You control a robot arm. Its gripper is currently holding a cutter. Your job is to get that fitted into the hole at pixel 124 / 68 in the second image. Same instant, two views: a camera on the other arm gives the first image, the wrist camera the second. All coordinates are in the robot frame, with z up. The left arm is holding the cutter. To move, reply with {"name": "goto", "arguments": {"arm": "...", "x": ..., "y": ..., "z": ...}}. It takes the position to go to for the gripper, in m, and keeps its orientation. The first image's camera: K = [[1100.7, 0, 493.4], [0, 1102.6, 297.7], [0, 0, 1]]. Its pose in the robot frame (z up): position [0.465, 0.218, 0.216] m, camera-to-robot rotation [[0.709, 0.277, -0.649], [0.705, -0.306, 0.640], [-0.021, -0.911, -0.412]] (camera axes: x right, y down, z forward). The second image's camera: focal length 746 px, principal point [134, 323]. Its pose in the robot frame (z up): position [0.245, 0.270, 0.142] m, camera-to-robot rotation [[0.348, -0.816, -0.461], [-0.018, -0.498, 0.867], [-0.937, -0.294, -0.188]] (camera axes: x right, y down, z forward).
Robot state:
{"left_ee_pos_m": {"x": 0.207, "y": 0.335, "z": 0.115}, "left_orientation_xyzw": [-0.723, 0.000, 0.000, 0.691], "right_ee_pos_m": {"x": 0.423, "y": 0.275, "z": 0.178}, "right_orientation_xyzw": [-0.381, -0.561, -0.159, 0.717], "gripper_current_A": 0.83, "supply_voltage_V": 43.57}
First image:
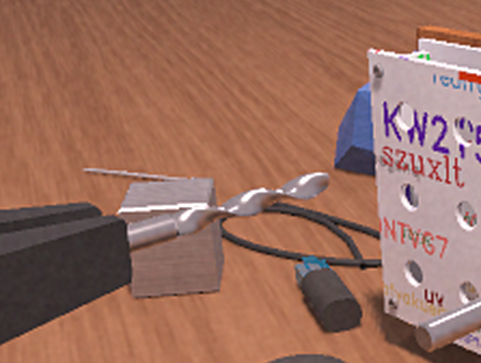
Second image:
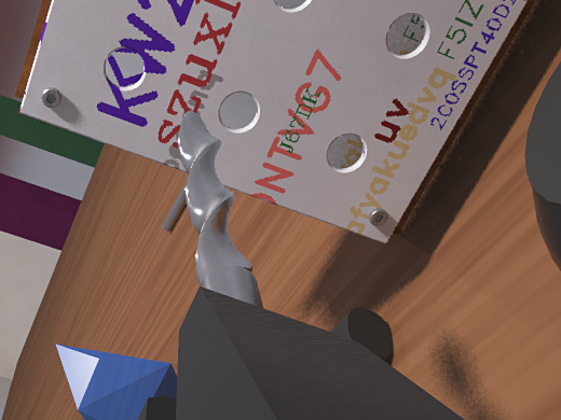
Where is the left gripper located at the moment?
{"x": 0.207, "y": 0.335, "z": 0.115}
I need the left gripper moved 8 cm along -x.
{"name": "goto", "arguments": {"arm": "left", "x": 0.127, "y": 0.335, "z": 0.115}}
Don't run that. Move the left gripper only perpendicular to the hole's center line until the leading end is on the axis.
{"name": "goto", "arguments": {"arm": "left", "x": 0.206, "y": 0.335, "z": 0.127}}
